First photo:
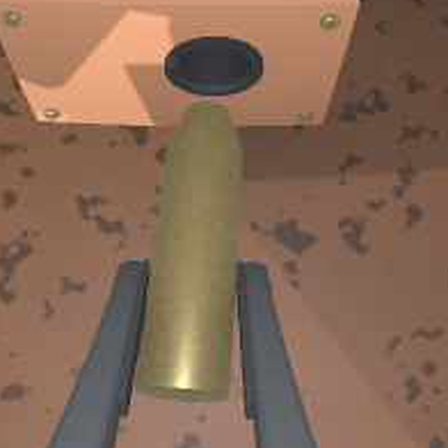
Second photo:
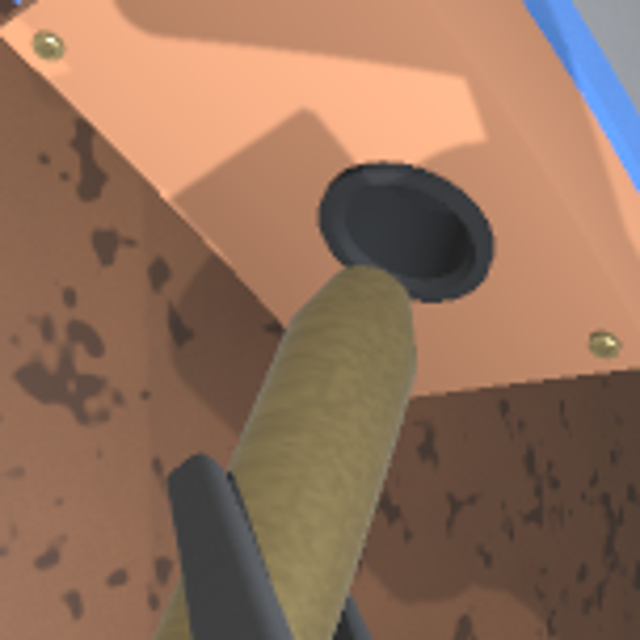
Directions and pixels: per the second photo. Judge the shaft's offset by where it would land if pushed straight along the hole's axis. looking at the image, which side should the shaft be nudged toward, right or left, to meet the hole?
right
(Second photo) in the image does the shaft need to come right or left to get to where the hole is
right
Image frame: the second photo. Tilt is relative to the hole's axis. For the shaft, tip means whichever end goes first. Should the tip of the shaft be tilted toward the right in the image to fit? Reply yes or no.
yes
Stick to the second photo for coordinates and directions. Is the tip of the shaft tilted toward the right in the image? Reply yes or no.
no
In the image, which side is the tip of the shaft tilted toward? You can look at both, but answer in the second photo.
Left
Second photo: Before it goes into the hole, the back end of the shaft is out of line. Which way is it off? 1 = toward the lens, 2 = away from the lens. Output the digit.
1
